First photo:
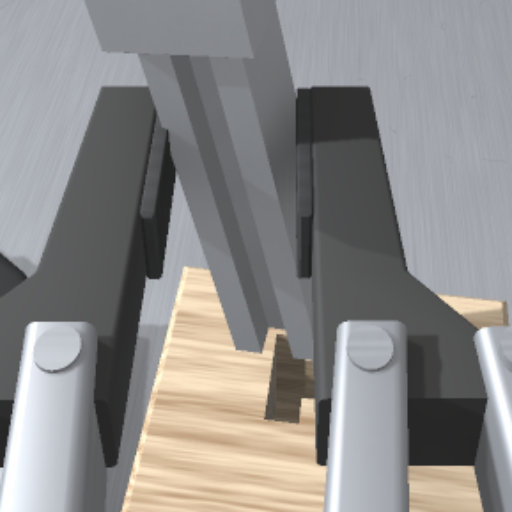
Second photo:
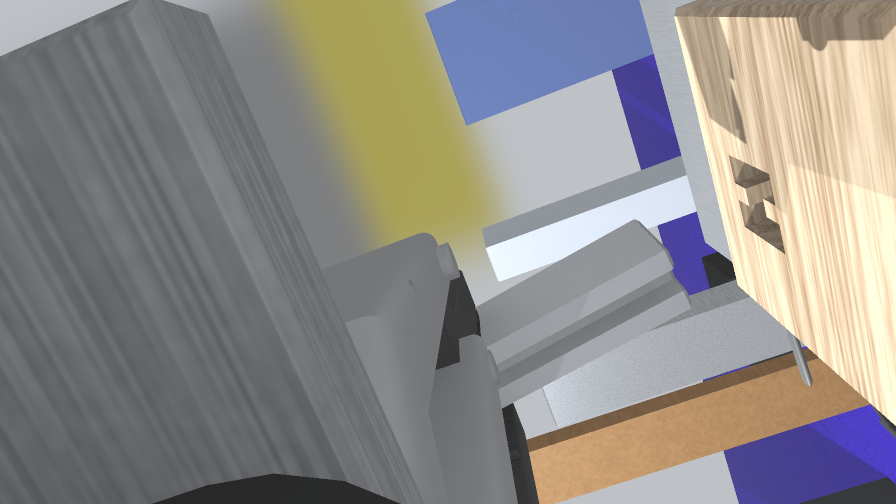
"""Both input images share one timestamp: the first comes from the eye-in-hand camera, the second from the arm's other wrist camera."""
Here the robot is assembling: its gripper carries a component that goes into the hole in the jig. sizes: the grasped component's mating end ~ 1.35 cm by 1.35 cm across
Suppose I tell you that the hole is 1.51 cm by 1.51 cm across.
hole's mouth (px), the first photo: (314, 380)
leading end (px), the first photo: (288, 317)
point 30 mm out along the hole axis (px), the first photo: (317, 266)
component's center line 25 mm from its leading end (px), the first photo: (260, 214)
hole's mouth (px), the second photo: (755, 202)
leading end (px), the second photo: (665, 260)
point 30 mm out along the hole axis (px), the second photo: (594, 259)
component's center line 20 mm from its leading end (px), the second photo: (567, 313)
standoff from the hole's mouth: 18.1 mm
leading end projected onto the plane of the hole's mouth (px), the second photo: (763, 226)
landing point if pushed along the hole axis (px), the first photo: (287, 383)

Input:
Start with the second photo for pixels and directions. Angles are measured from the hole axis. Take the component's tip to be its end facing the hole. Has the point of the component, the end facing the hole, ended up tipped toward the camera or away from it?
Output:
Toward the camera

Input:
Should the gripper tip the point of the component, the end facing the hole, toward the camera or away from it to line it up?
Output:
Away from it

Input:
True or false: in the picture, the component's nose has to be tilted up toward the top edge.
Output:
False

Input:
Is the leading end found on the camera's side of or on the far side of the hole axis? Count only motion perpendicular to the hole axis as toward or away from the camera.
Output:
far side

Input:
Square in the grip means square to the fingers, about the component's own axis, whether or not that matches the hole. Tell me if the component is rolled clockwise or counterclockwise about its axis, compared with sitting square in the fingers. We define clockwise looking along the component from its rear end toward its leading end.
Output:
clockwise

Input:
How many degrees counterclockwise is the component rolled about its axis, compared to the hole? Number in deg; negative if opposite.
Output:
-7

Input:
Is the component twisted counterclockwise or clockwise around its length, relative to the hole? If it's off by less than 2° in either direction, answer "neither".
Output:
clockwise

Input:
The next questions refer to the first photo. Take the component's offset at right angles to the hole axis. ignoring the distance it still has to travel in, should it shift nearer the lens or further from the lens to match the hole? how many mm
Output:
further from the lens, 0.6 mm

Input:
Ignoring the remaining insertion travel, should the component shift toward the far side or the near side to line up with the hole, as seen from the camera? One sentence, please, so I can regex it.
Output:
It should shift toward the far side.
